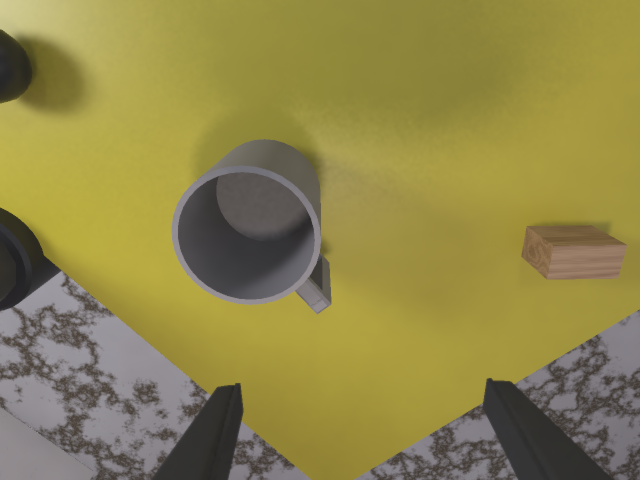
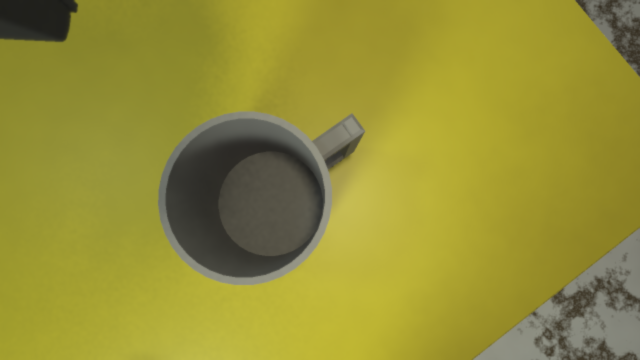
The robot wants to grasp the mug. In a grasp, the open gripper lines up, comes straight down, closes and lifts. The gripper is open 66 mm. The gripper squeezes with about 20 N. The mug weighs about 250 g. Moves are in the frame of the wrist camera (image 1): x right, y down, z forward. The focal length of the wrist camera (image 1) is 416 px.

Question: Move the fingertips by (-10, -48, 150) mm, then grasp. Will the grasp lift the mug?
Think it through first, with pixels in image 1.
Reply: Open fingertips: (270, 232) and (374, 230)
Their height above the table: 68 mm
Way in: clear.
The fingers overlap it by 30 mm from their tips.
Width at the pads: 4 mm
Once gripped, the pads press on it about 10° from head-on.
Weight: about 250 g
Center of mass: (265, 216), 36 mm horizontally from the middle of where it's gripped
The pads can hold that.
Answer: Yes.

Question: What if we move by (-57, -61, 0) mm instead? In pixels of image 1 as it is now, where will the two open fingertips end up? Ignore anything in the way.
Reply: (33, 173) and (274, 168)

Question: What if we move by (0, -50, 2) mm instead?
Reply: (243, 215) and (481, 210)

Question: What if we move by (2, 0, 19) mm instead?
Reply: (261, 372) and (467, 368)

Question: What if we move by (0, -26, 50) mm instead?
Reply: (266, 283) and (433, 279)
